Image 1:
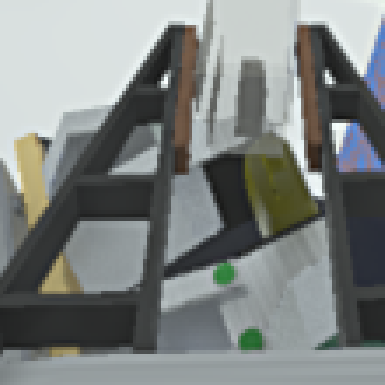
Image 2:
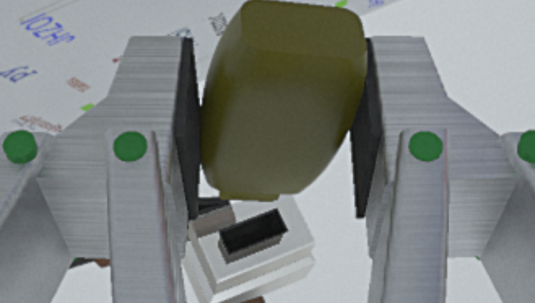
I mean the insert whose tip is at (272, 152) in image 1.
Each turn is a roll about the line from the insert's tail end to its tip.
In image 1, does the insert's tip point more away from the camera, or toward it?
toward
